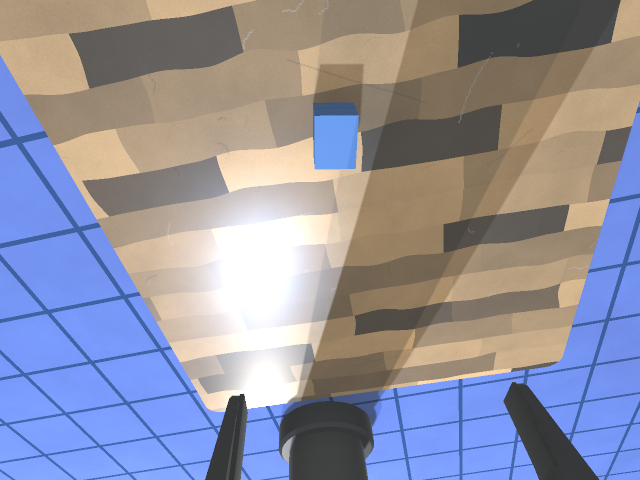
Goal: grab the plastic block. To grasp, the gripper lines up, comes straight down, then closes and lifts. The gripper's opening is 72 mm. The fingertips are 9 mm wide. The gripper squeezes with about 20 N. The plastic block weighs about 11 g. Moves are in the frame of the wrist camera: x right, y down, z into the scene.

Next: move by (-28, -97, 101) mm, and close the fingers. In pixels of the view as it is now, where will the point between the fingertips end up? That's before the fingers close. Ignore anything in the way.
(297, 137)

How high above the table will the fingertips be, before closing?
5 mm

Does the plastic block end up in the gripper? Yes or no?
Yes
